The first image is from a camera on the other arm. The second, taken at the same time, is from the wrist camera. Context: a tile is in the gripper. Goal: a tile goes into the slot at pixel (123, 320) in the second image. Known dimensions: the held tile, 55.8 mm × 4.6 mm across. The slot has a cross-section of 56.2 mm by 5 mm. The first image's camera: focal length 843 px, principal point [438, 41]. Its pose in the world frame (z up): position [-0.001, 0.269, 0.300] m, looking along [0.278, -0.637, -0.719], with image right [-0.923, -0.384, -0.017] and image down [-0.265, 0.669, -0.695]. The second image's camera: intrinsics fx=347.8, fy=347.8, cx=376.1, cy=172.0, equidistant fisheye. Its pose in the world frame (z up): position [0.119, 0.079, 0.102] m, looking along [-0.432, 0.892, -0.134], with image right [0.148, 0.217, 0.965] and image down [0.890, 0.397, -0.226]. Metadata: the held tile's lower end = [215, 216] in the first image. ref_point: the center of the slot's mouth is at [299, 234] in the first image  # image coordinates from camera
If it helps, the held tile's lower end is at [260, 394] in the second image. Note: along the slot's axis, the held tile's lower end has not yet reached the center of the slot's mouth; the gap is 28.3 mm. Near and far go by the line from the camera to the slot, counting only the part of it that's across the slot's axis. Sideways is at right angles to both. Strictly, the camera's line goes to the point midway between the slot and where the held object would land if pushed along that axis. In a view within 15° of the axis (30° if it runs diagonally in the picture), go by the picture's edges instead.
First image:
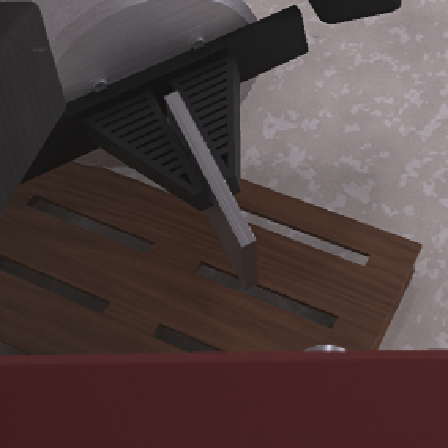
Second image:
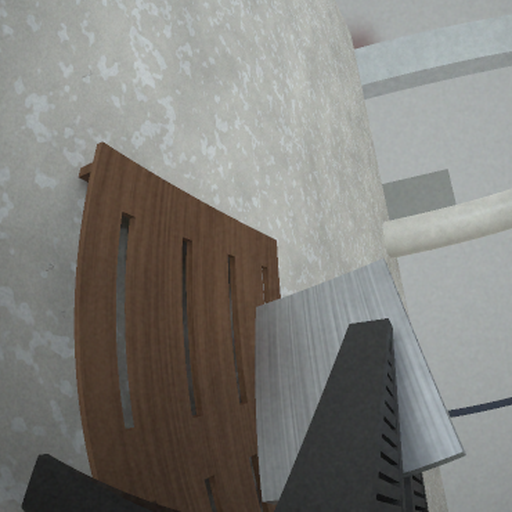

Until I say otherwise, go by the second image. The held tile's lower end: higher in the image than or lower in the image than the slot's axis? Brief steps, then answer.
Leading end at [260, 394], slot at [123, 320]
Gap along the axis ≈ 28.3 mm
Pushed straight in, it lands at [176, 387]
Its miss has a component of 62.2 px down in the image
Scale that way ≈ 3.67 px/mm
Offset = 62.2 / 3.67 = 16.9 mm
Final answer: Lower
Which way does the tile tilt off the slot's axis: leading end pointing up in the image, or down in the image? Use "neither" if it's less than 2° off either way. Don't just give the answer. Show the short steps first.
Leading end at [260, 394]
30 mm back along its center line: [375, 359]
If it were straight, that would be at [381, 389]
The difference has a component of 30.7 px up in the image
At about 4.34 px/mm, that's 30.7 / 4.34 = 7.1 mm
Its back end leans asin(7.1 / 30) = 14° that way, so its leading end points down in the image
Final answer: Down
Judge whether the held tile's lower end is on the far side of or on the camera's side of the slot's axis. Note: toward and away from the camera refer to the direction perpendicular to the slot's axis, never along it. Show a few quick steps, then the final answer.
The second image: leading end at [260, 394], slot at [123, 320]
The first image: leading end at [215, 216], slot at [299, 234]
Let g be the gap along the axis, d the offset away from the second image's camera, and s the offset downward in the second image
s ≈ 16.9 mm
In the second image it looks 30.3 mm out along the axis: 0.61 g + 0.79 d - 0.12 s = 30.3
In the first image it looks 13.9 mm out along the axis: 0.54 g - 0.59 d + 0.6 s = 13.9
Solving: g = 28.0 mm, d = 19.3 mm
Final answer: Far side
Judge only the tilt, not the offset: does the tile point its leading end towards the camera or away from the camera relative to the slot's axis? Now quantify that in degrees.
Towards, 4°
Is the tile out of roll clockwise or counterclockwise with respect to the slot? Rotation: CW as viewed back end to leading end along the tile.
Clockwise
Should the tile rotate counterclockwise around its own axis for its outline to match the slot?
Yes
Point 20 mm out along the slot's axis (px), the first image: [292, 204]
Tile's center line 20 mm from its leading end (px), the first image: [212, 192]
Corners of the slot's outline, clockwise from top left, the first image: [238, 205], [370, 254], [364, 266], [231, 215]
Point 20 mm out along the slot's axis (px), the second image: [177, 320]
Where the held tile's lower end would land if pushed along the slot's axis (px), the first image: [231, 258]
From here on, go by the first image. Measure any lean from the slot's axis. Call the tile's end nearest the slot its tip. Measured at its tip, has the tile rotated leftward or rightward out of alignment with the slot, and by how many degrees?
Leftward, 6°
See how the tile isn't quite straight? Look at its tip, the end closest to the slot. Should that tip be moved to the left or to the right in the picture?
Right
